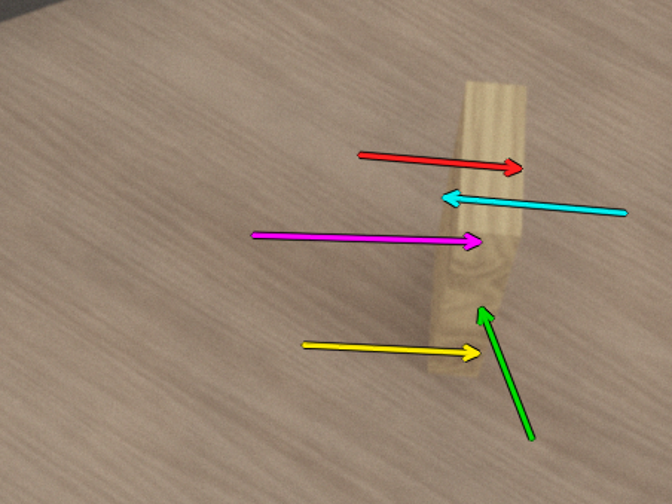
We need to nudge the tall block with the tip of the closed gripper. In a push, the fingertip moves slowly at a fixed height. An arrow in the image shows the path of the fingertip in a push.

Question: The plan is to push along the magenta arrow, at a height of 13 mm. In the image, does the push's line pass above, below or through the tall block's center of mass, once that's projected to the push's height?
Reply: Above it

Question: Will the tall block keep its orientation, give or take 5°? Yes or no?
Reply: No
